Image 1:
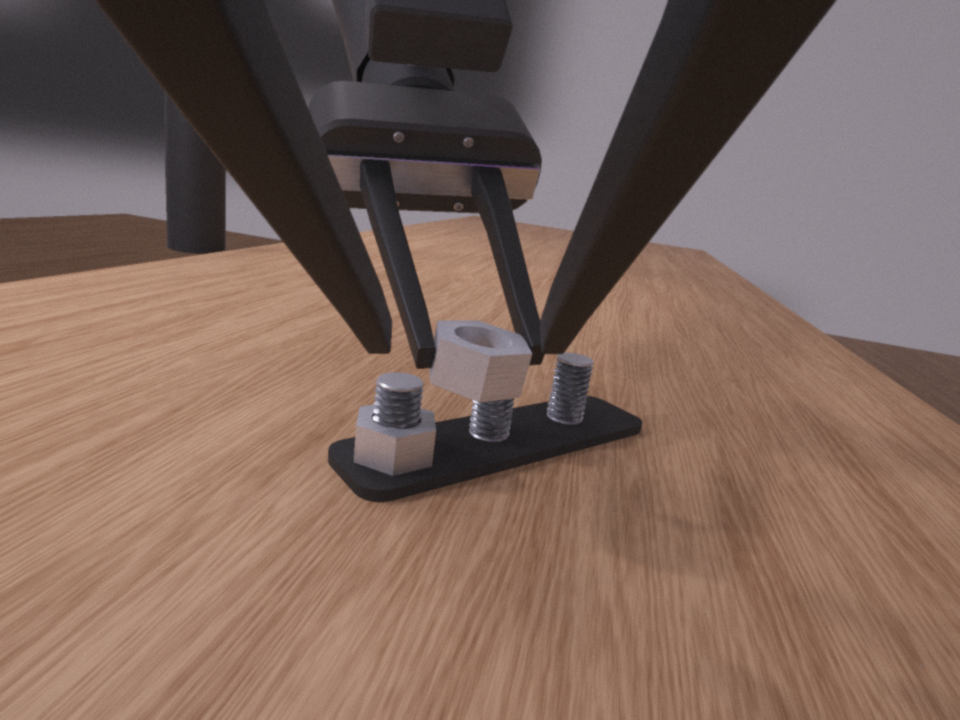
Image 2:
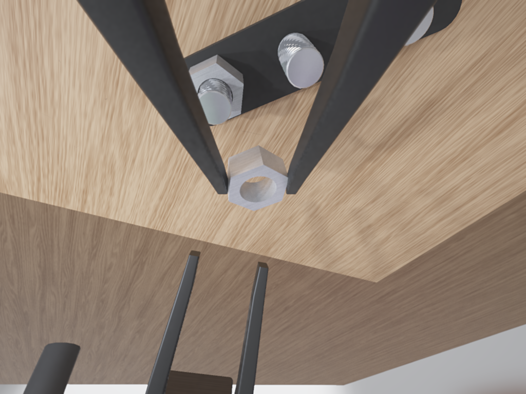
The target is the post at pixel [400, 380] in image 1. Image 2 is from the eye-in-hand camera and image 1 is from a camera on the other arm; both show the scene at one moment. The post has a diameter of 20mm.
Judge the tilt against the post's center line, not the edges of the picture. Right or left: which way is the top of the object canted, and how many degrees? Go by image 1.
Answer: Right, 4.8 degrees

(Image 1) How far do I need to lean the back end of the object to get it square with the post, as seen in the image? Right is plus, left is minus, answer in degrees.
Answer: -4.8°

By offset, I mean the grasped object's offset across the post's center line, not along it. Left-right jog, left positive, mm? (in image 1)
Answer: 27.8 mm

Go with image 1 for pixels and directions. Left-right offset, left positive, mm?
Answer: -27.8 mm

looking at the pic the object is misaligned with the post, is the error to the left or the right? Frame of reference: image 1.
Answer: to the right

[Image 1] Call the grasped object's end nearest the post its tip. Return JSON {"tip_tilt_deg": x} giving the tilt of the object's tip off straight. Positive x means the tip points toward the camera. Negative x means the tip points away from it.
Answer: {"tip_tilt_deg": -2.9}

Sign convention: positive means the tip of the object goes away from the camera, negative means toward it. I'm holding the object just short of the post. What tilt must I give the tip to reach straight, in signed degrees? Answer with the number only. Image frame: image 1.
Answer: -2.9

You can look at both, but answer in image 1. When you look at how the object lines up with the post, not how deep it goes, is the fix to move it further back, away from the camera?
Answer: Yes
